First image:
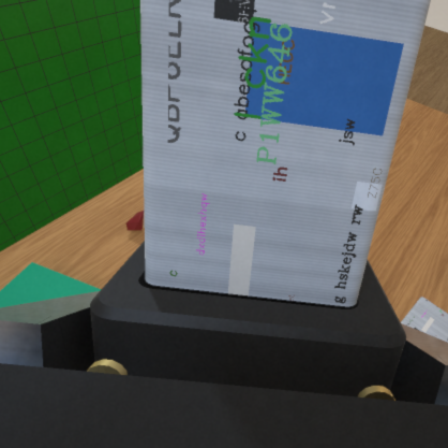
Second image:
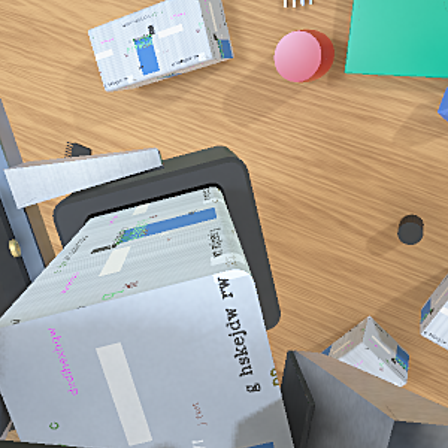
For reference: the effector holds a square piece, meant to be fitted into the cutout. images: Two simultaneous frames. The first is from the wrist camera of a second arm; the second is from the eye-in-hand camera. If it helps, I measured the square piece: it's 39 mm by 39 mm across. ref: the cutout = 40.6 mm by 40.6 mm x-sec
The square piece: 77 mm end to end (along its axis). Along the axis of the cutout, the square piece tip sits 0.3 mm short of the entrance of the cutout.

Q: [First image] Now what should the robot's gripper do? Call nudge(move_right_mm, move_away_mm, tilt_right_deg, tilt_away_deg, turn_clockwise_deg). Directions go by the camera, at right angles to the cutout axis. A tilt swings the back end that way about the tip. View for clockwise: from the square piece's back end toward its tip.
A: nudge(-0.4, 0.0, 0, 0, 0)

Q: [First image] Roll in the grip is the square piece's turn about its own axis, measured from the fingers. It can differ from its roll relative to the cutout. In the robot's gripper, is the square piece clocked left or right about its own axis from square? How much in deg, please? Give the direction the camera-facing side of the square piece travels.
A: Right, 22°

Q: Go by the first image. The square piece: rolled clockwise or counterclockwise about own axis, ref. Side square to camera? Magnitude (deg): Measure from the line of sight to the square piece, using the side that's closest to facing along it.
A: 0°

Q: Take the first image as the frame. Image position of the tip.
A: (257, 251)

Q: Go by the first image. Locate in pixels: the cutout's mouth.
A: (255, 252)

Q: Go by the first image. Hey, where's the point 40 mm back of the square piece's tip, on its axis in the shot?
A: (280, 53)

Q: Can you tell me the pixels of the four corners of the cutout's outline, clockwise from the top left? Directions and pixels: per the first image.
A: (185, 214), (332, 231), (362, 311), (132, 286)

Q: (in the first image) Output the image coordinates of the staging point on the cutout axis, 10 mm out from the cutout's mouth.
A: (260, 210)

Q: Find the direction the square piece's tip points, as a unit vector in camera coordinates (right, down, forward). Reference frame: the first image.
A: [-0.13, 0.91, 0.40]

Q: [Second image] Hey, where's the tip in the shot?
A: (170, 267)

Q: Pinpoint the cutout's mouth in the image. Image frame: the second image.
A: (170, 265)

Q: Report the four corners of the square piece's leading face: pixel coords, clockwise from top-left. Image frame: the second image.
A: (84, 220), (219, 185), (251, 312), (124, 343)

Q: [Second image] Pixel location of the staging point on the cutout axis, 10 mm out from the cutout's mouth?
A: (168, 276)

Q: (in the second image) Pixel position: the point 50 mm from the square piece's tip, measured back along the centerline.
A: (160, 341)

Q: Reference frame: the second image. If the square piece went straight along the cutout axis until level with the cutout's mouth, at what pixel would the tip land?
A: (170, 267)

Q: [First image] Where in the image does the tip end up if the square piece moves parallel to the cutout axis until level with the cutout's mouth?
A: (257, 253)
